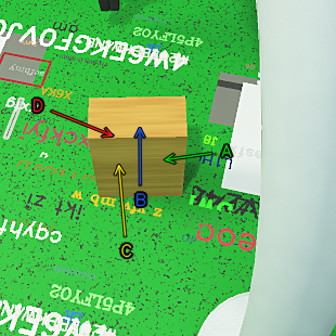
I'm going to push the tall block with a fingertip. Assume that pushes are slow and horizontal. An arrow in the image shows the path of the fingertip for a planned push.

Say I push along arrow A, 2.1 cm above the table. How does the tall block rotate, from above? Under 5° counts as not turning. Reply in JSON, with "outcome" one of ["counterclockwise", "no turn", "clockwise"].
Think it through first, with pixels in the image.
The push goes from [211, 153] to [165, 159].
In the image, it goes mostly left.
The center of mass is at [139, 150]. Projected to the push's height, it's at [139, 166].
The push's line passes through the center of mass.
Pushing left, through the center of mass, slides it with almost no turn.
Answer: {"outcome": "no turn"}
